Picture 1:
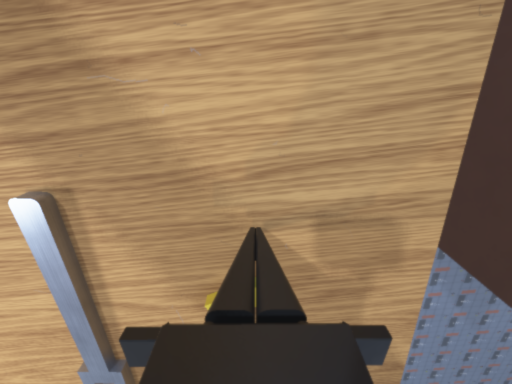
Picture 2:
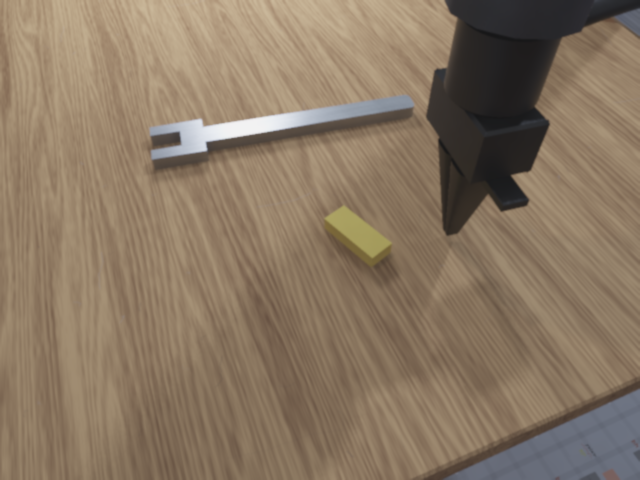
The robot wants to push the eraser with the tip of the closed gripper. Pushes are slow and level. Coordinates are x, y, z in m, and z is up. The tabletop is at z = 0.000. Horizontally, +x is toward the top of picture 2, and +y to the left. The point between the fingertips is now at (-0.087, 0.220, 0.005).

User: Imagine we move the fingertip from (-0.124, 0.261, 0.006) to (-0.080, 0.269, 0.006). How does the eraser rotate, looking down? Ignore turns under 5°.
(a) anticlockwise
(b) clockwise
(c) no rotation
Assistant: a
